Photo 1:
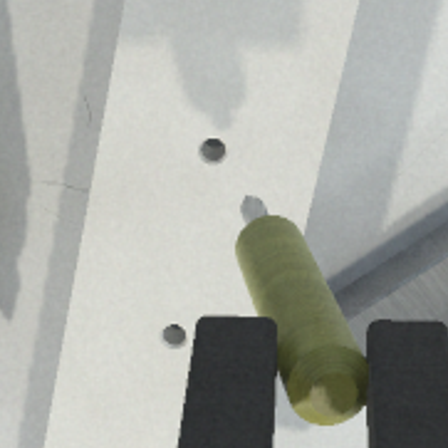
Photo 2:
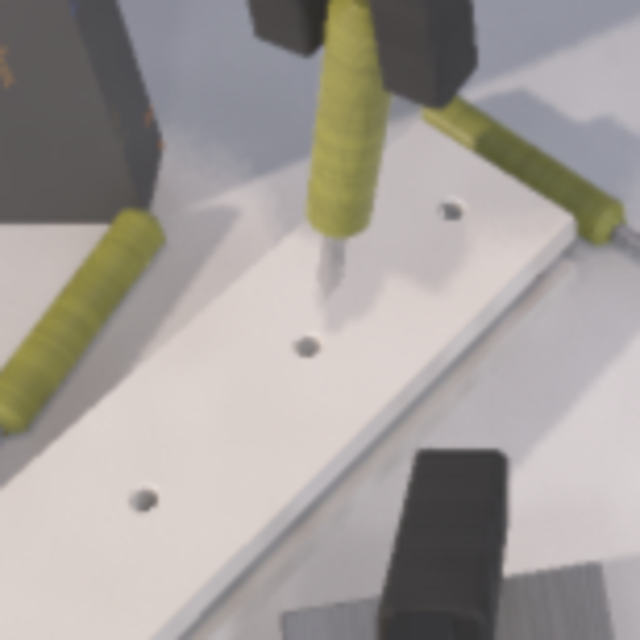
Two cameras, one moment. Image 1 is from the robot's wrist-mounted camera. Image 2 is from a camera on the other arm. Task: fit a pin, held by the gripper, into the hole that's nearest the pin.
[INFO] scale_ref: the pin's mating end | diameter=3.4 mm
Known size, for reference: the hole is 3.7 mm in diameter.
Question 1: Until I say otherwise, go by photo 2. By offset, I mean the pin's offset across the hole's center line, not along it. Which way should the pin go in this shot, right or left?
It should go left.

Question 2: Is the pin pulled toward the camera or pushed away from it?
pulled

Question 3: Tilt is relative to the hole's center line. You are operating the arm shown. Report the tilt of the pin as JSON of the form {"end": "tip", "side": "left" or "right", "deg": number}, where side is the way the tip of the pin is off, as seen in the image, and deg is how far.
{"end": "tip", "side": "left", "deg": 12}

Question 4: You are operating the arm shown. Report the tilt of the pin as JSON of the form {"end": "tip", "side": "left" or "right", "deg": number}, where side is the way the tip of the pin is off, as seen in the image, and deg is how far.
{"end": "tip", "side": "left", "deg": 12}
